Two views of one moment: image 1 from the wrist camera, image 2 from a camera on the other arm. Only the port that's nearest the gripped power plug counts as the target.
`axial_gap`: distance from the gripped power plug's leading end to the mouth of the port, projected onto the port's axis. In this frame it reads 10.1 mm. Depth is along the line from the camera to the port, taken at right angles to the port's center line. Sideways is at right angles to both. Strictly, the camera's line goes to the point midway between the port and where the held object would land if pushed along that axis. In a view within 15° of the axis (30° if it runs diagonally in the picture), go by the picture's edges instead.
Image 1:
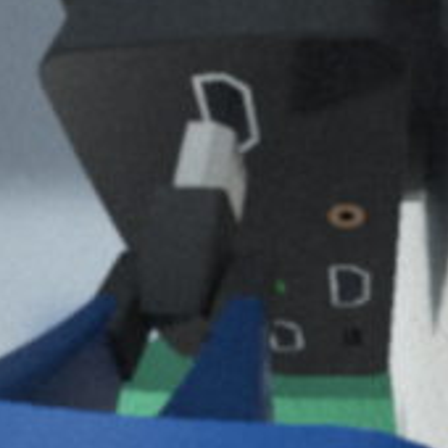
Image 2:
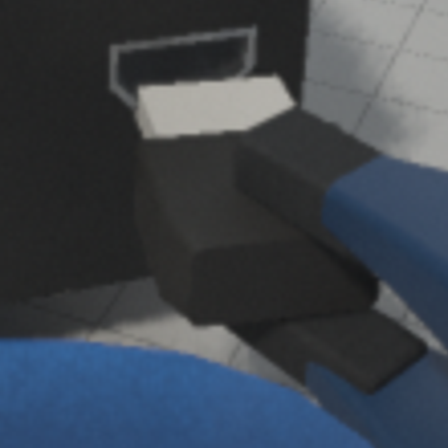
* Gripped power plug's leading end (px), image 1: (220, 152)
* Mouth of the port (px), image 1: (228, 115)
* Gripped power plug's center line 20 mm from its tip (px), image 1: (203, 246)
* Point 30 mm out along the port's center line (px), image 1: (203, 238)
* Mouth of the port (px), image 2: (182, 69)
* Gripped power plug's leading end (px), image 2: (206, 107)
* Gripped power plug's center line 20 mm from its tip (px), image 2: (246, 191)
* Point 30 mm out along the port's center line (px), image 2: (264, 191)
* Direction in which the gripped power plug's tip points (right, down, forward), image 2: [-0.21, -0.37, 0.90]
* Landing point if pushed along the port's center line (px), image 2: (181, 69)
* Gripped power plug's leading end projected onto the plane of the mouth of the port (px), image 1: (228, 115)
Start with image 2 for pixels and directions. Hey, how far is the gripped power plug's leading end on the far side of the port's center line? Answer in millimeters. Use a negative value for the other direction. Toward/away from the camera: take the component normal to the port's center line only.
0.0
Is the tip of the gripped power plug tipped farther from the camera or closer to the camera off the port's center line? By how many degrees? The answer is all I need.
5° farther
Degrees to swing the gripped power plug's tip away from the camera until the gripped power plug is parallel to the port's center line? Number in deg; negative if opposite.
-5
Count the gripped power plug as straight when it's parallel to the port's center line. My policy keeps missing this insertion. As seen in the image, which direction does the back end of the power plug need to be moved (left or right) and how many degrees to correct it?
Right, 5 degrees
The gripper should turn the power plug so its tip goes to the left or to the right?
So the tip goes to the left.
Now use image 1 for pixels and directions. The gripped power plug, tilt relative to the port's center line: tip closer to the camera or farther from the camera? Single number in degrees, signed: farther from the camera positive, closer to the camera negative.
-6
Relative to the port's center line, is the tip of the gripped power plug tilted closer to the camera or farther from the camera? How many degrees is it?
6° closer
